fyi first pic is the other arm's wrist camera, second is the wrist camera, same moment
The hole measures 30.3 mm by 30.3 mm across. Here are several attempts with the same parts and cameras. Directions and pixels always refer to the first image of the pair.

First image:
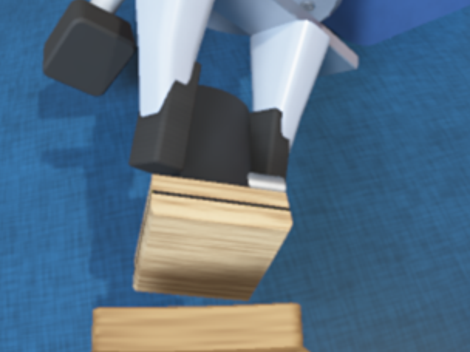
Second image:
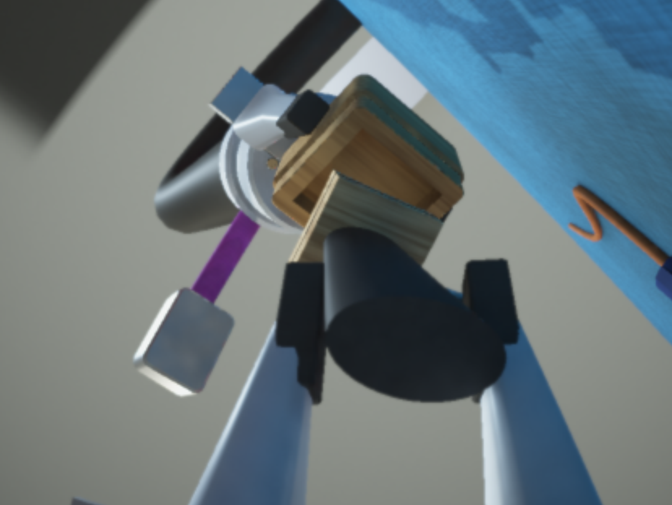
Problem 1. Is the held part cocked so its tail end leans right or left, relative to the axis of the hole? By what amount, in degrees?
Left, 1°

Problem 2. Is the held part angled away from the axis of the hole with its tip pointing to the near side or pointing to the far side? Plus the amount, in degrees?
Near side, 20°

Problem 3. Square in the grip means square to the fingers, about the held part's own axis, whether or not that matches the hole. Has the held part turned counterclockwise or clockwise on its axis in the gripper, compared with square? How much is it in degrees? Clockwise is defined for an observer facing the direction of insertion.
Clockwise, 28°
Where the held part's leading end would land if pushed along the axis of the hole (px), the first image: x=208, y=317
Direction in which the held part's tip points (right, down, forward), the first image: [0.01, 0.73, -0.68]

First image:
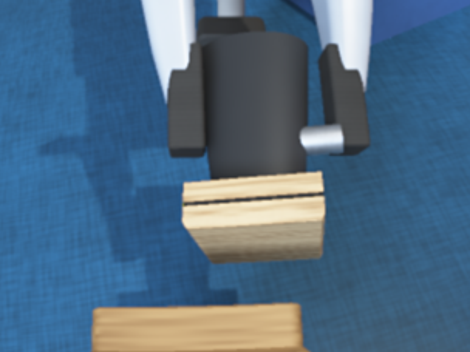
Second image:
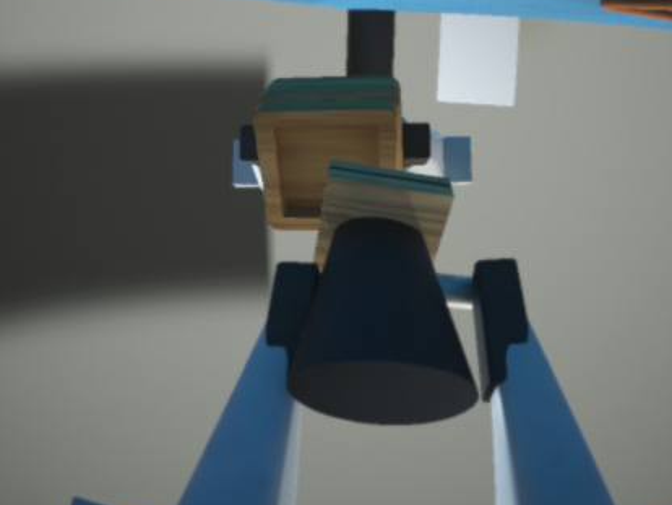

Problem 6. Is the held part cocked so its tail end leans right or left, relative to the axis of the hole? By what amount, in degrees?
Right, 2°

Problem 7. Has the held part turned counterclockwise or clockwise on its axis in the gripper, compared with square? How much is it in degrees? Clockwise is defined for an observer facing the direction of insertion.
Clockwise, 13°
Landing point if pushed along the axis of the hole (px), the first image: x=264, y=317
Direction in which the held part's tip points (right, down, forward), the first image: [-0.03, 0.92, -0.39]
